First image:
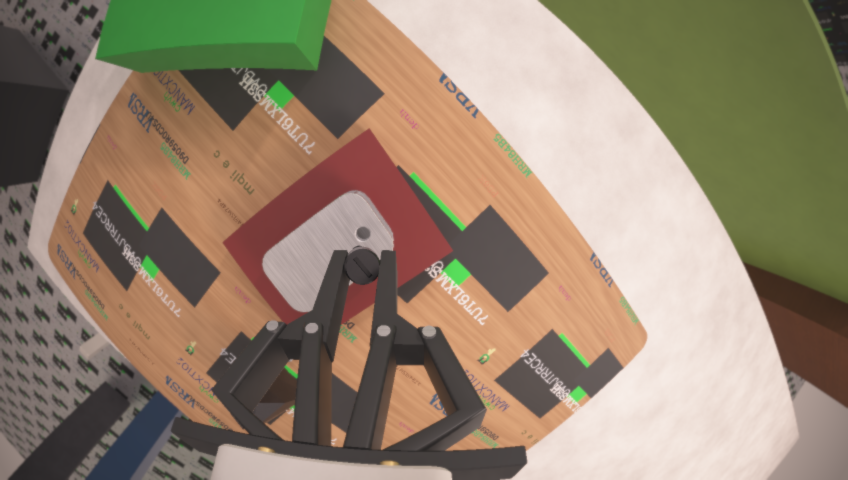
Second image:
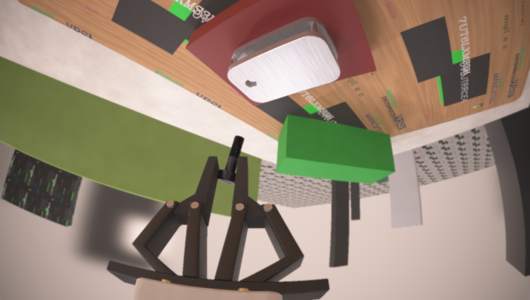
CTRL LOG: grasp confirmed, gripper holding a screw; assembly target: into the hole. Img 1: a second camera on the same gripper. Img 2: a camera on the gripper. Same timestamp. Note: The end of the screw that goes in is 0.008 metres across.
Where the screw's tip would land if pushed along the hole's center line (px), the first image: x=366, y=233
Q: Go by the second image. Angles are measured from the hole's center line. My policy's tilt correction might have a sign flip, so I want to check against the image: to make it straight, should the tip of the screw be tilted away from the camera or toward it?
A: The tip should be tilted away from the camera.
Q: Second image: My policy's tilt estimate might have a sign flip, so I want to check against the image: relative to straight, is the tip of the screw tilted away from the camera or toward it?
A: The tip is tilted toward the camera.
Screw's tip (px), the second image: x=239, y=137
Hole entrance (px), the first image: x=362, y=234
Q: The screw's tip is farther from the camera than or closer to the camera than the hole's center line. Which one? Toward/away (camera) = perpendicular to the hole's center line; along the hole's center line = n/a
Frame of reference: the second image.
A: Farther
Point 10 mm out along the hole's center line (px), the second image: x=249, y=92
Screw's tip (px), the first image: x=358, y=253
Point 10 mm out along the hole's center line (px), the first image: x=361, y=237
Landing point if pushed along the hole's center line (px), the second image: x=248, y=84
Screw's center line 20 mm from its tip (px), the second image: x=232, y=162
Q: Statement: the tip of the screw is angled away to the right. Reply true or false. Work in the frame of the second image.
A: true
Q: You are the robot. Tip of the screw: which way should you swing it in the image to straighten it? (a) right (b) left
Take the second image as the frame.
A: b
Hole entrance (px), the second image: x=251, y=83
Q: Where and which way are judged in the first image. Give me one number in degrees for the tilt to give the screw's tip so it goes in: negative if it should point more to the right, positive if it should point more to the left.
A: -8°
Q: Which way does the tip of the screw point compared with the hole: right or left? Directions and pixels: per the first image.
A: Left
